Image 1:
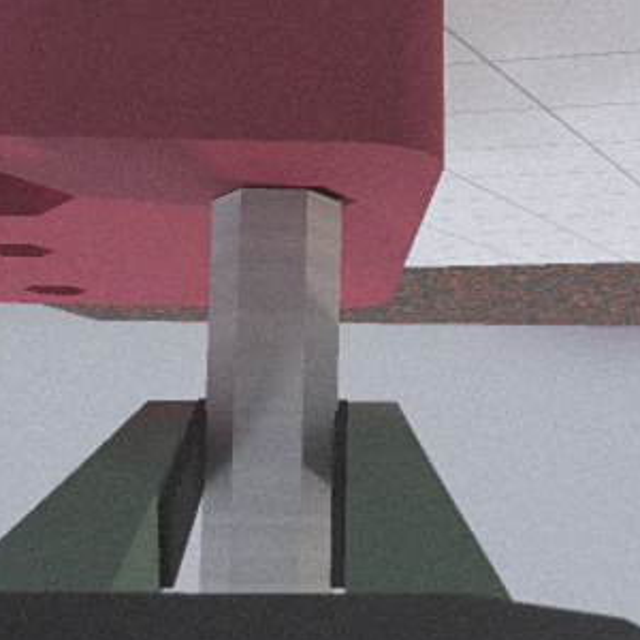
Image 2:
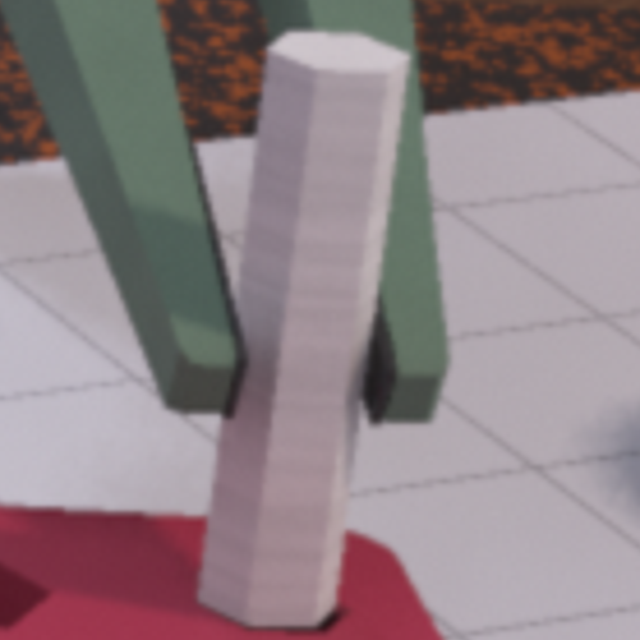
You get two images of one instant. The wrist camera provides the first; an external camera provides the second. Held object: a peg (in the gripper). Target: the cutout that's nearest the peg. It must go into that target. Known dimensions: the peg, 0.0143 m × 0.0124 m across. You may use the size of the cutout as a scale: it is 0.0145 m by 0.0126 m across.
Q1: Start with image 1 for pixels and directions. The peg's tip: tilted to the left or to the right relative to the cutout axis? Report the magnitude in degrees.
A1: 0.6° right
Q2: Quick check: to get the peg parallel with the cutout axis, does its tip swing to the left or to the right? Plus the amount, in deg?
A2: 0.6° left
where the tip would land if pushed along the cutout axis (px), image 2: (265,604)
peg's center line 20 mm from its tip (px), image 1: (272,382)
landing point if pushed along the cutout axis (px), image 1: (277,199)
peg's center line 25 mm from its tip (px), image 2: (296,372)
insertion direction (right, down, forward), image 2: [-0.08, 0.93, 0.36]
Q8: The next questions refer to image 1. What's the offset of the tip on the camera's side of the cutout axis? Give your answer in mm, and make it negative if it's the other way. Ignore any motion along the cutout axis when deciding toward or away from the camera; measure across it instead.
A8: 0.1
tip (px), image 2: (266,602)
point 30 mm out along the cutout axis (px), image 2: (313,329)
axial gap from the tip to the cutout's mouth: 0.2 mm
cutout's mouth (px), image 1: (284,200)
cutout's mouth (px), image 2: (274,605)
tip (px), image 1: (277,201)
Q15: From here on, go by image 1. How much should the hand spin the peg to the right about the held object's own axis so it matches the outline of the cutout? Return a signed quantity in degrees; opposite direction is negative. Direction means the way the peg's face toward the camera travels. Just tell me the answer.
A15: 2.2
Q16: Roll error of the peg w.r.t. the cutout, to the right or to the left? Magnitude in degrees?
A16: 2.2° left
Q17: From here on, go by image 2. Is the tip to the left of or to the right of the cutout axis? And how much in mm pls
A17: 0.8 mm left
